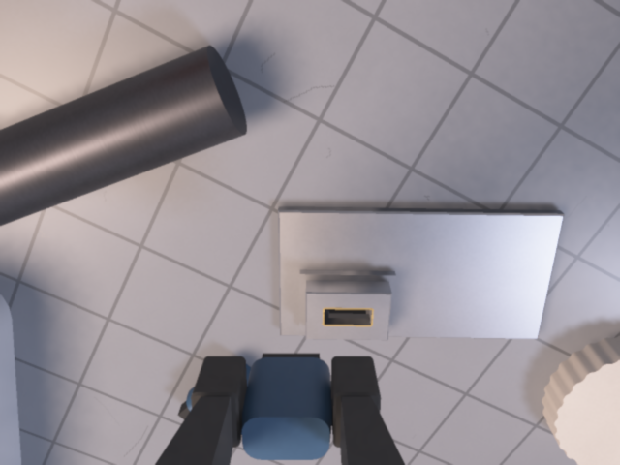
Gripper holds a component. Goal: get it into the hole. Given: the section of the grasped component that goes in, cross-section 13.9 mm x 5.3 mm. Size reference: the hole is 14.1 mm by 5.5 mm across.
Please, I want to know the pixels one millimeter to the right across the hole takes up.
3.4
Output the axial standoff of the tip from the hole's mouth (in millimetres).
29.8
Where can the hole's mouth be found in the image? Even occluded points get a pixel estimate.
(347, 317)
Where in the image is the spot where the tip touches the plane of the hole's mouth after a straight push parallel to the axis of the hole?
(295, 299)
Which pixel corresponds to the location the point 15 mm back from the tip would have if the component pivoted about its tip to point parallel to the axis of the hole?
(288, 404)
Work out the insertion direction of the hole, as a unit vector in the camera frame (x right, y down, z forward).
[0.01, -0.41, 0.91]
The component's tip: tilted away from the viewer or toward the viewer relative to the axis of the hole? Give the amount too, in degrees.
5° away
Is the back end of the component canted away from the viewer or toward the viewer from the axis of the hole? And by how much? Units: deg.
5° toward
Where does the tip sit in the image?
(291, 361)
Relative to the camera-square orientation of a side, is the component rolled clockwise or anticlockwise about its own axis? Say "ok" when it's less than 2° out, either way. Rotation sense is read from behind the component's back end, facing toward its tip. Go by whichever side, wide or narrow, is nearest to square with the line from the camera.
Anticlockwise
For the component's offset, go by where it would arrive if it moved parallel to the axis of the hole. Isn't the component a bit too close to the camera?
Yes
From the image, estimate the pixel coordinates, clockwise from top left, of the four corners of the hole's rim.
(324, 309), (372, 309), (371, 325), (323, 324)
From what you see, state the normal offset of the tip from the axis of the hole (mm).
16.6
